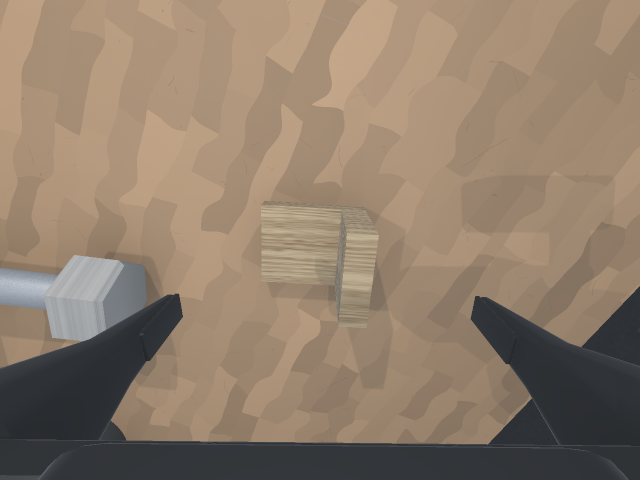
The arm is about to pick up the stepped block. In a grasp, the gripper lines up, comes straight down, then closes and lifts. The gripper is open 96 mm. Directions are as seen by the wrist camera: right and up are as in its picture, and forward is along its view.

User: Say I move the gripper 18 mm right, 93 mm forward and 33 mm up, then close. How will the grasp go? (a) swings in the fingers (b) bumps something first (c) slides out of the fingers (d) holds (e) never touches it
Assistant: d
